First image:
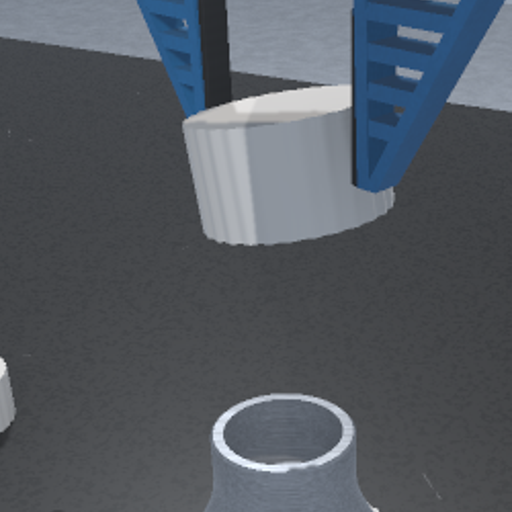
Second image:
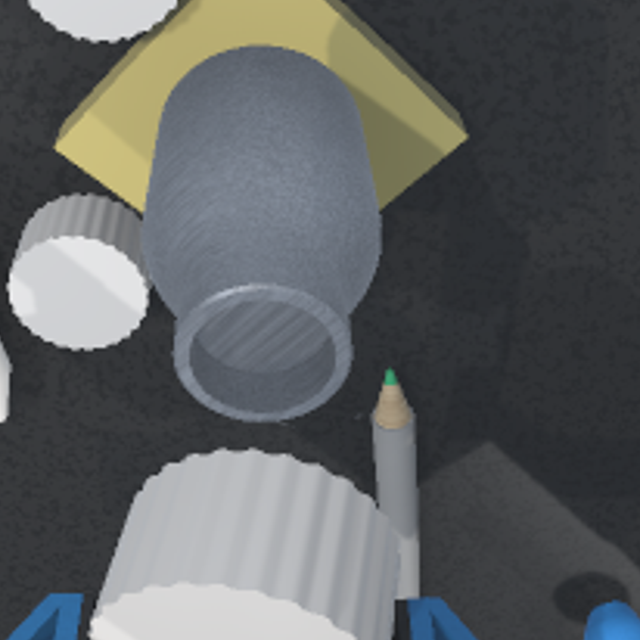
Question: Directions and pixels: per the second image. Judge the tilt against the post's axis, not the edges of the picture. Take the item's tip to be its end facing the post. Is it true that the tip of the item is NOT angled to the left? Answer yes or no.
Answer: yes

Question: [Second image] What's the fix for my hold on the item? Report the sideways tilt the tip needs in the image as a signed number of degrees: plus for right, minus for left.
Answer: -10°

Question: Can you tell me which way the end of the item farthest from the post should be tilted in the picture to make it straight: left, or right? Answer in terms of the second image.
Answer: Right

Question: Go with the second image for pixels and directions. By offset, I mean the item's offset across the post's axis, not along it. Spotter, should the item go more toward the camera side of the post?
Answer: No

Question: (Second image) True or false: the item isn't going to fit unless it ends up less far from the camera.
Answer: False
